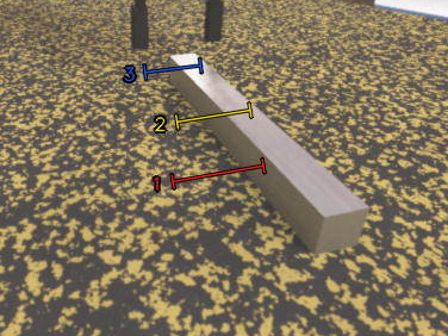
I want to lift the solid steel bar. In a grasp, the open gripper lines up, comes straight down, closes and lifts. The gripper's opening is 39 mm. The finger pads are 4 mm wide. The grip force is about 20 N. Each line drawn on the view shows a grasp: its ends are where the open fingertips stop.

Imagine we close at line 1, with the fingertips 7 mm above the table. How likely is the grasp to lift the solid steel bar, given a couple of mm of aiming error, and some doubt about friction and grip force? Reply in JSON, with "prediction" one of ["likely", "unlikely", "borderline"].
{"prediction": "unlikely"}
